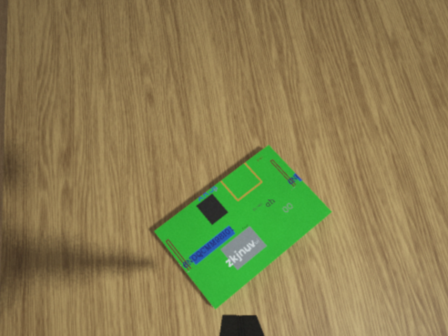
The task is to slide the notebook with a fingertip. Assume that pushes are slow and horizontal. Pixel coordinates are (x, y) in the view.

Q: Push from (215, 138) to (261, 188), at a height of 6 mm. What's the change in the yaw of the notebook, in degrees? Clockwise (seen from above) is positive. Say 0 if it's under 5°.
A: 21
